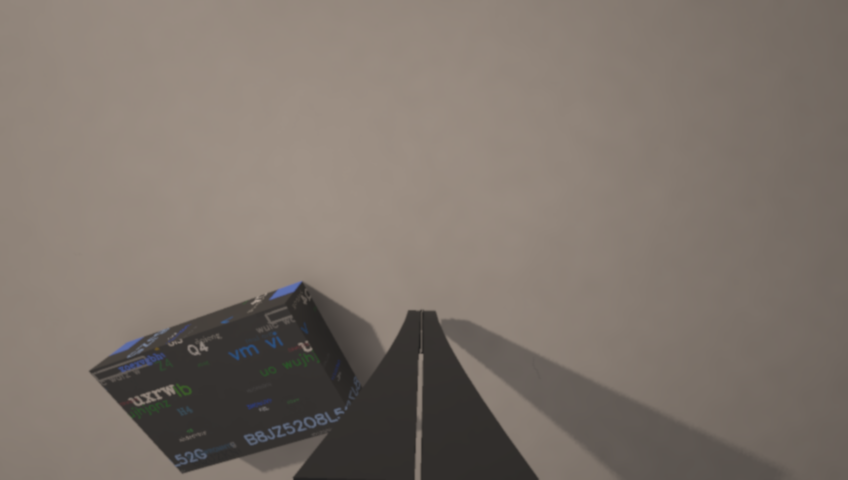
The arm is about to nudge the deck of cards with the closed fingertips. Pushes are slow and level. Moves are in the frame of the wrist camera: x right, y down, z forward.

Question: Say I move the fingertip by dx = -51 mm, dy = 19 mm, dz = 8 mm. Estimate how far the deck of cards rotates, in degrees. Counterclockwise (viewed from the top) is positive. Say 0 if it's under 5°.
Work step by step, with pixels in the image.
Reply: The push goes from (421, 315) to (298, 358).
In the image, it goes mostly left.
The center of mass is at (238, 382).
The push's line passes through the center of mass.
Pushing left, through the center of mass, slides it with almost no turn.
Answer: 0

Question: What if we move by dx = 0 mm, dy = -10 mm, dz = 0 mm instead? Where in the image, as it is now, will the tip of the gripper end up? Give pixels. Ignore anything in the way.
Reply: (421, 289)
